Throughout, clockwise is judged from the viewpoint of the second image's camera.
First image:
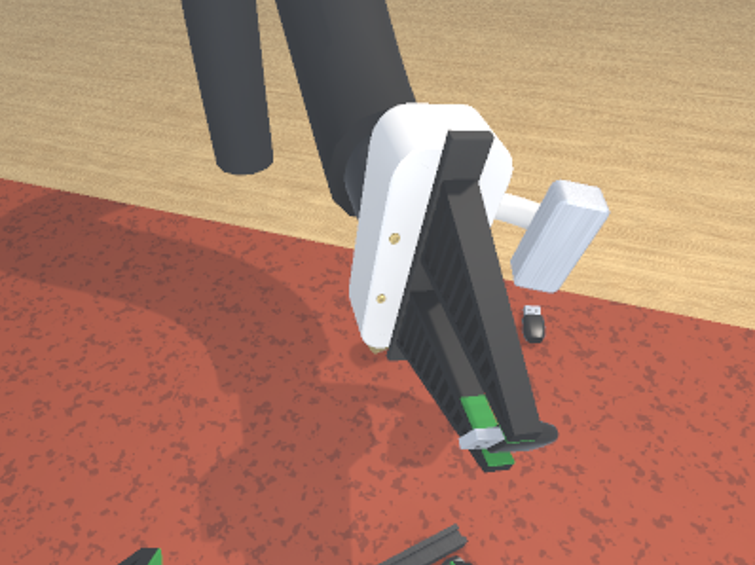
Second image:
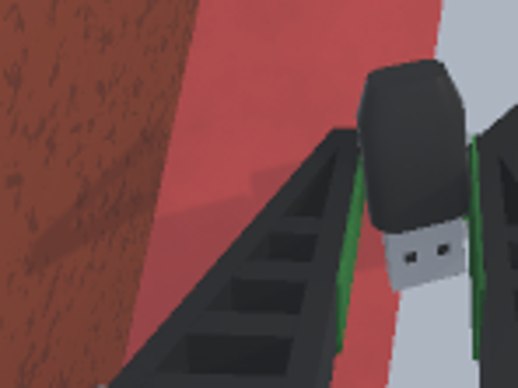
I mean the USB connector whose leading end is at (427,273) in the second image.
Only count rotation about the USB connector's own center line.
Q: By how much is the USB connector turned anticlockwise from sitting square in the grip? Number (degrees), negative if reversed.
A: 15
